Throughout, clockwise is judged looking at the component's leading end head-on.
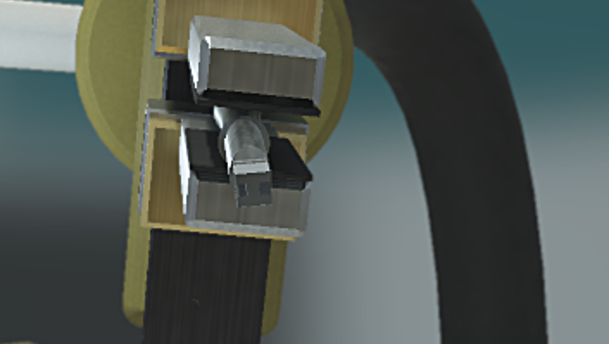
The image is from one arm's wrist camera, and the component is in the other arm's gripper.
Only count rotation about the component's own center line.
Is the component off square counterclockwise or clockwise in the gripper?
Counterclockwise

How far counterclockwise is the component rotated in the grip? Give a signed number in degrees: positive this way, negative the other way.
10.9
